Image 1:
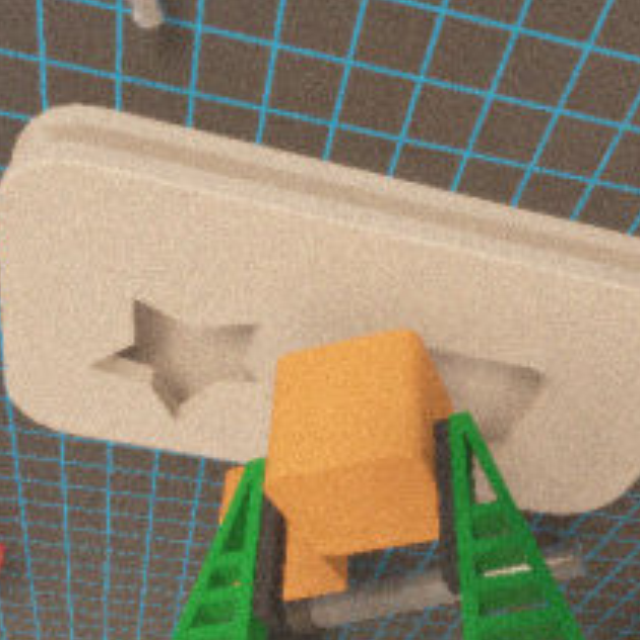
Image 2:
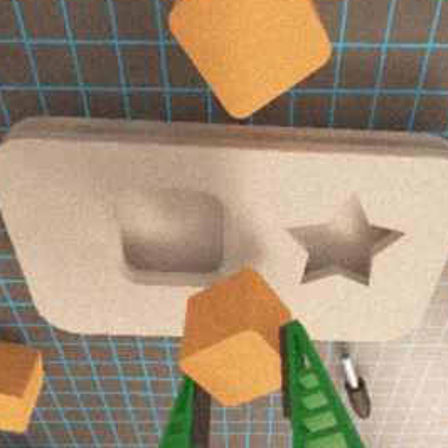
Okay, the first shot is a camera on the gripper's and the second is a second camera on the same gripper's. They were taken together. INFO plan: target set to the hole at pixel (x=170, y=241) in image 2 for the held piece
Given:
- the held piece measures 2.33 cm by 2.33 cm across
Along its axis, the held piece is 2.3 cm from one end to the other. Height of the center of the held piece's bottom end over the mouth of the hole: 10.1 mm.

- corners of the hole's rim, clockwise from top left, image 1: [396, 348], [556, 381], [493, 469], [352, 444]
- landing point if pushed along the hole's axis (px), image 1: [368, 340]
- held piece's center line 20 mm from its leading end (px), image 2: [239, 363]
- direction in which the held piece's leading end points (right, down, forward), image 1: [0.01, -0.79, 0.61]
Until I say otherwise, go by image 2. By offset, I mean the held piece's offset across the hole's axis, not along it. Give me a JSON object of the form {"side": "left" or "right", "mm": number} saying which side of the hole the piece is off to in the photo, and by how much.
{"side": "right", "mm": 21.1}
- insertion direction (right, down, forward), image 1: [0.01, -0.79, 0.61]
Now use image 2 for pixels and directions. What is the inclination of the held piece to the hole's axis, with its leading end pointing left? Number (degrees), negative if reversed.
0
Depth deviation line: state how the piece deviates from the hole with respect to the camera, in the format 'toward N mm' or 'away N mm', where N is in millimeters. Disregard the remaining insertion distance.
away 13.5 mm
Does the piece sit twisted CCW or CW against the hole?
It sits twisted 36° CCW.
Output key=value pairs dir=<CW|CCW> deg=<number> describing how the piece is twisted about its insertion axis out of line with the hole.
dir=CCW deg=36
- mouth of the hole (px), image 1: [449, 414]
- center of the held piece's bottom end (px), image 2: [240, 309]
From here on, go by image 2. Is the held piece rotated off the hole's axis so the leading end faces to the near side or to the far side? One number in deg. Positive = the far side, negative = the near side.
0
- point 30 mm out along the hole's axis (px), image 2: [156, 318]
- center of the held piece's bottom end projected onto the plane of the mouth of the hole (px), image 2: [240, 285]
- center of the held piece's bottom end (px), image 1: [367, 387]
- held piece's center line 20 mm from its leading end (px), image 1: [364, 493]
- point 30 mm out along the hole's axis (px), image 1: [456, 559]
